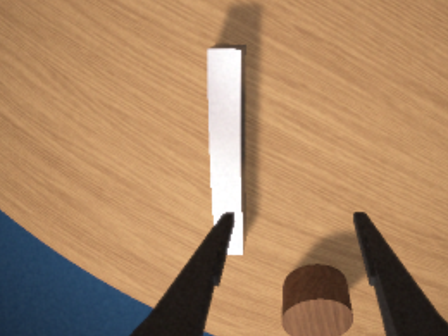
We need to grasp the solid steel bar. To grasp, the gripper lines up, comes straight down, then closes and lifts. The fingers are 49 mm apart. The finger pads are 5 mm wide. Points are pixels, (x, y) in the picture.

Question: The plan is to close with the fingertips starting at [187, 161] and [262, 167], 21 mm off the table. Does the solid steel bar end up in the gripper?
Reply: Yes
